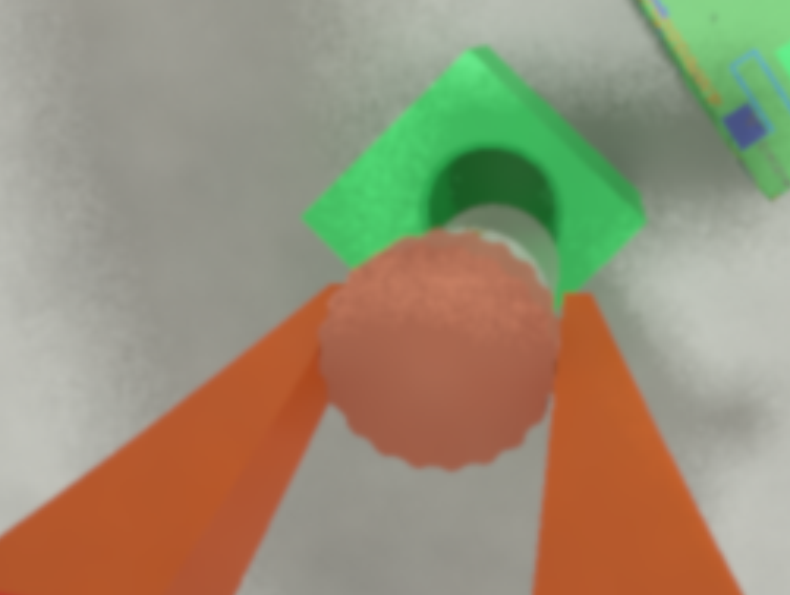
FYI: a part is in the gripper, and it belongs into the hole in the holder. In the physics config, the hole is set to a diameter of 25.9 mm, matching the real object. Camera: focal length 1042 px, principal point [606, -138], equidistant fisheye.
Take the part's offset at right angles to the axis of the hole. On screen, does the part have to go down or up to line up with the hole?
Up

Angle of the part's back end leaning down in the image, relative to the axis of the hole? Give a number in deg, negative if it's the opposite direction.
-4
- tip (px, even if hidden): [495, 266]
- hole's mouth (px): [490, 211]
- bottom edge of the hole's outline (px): [491, 273]
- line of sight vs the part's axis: 11°
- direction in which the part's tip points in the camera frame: [0.00, 0.22, 0.98]

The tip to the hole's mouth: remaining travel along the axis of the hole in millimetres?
Can't tell exactly from nearly end-on: roughly 0 to 13 mm. A side view would settle it.
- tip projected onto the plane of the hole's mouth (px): [496, 263]
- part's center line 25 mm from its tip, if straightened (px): [481, 299]
